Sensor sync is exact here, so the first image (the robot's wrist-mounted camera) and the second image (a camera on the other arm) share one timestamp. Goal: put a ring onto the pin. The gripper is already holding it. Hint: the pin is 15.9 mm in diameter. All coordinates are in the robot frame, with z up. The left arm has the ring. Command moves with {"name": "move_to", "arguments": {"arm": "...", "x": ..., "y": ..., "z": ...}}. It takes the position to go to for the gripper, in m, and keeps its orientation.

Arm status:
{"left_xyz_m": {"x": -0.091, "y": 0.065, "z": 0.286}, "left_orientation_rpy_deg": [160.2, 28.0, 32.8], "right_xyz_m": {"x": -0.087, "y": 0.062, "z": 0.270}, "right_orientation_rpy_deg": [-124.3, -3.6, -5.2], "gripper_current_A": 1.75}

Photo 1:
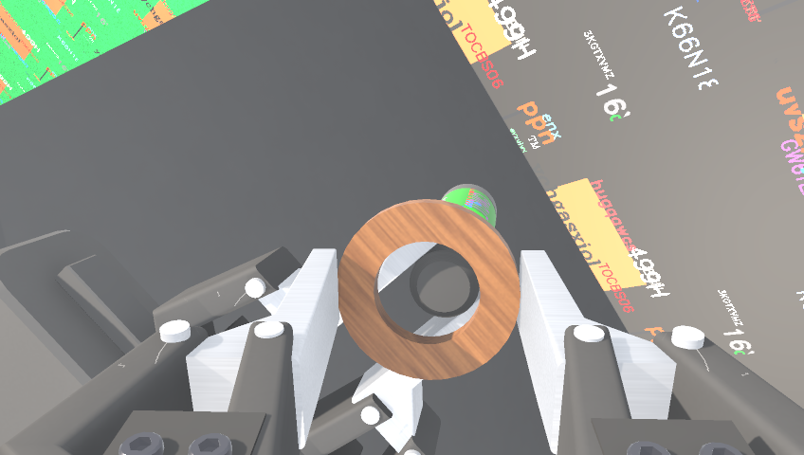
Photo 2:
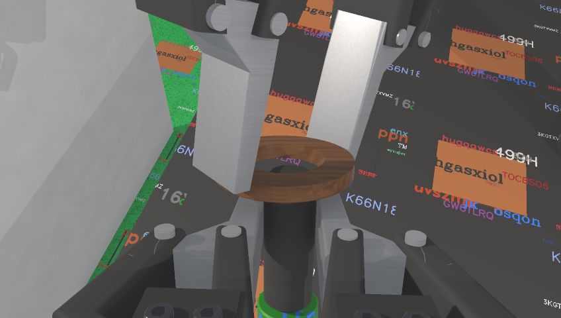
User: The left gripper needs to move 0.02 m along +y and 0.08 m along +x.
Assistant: {"name": "move_to", "arguments": {"arm": "left", "x": -0.011, "y": 0.085, "z": 0.286}}
